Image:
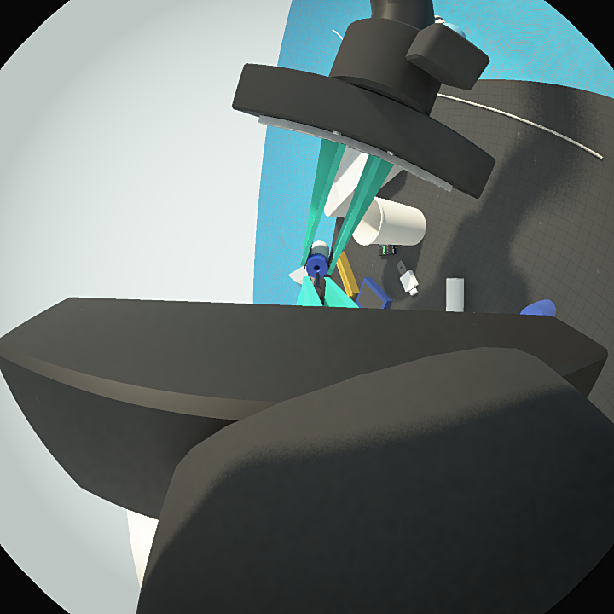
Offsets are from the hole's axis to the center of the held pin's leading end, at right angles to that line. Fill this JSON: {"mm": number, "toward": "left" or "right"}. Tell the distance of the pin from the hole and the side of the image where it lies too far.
{"mm": 1.3, "toward": "right"}
